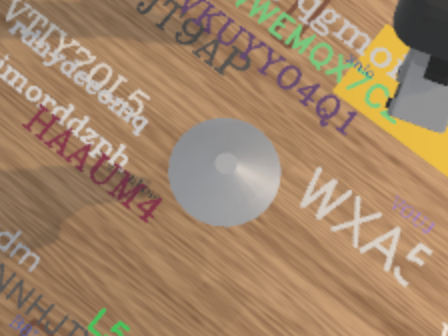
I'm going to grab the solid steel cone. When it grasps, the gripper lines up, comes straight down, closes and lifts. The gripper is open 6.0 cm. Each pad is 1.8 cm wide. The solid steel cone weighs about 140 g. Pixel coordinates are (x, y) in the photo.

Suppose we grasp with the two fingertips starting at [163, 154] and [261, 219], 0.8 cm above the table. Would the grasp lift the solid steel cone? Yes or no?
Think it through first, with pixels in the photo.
Way in: clear.
The fingers overlap it by 0.9 cm from their tips.
They meet a corner or a slope.
That's too steep for friction to hold.
Answer: No
